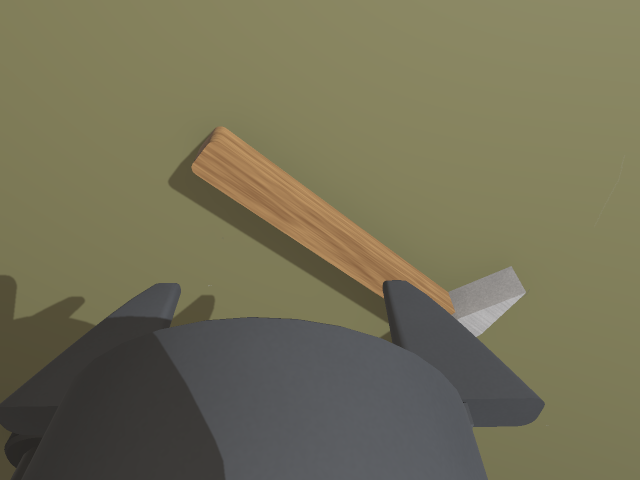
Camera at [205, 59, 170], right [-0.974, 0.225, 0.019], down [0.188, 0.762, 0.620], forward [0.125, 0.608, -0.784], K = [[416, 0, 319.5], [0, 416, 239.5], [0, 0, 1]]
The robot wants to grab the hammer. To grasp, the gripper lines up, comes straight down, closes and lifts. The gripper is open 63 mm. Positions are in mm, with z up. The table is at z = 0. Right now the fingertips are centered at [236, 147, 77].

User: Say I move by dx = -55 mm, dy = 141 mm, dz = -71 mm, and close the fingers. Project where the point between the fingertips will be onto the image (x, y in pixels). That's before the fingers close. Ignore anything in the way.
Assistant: [434, 346]

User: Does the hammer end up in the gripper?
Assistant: No

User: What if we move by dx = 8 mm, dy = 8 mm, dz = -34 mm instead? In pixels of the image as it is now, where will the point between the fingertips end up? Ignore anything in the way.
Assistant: [272, 243]

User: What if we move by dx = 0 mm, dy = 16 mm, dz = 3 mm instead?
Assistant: [295, 327]

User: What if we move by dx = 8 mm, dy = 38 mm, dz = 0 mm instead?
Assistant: [290, 361]

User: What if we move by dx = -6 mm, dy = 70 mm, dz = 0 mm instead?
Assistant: [344, 403]

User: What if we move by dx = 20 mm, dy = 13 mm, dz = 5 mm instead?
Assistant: [235, 334]

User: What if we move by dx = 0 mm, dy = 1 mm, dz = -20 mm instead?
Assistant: [285, 246]

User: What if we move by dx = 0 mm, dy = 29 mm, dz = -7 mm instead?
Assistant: [305, 327]
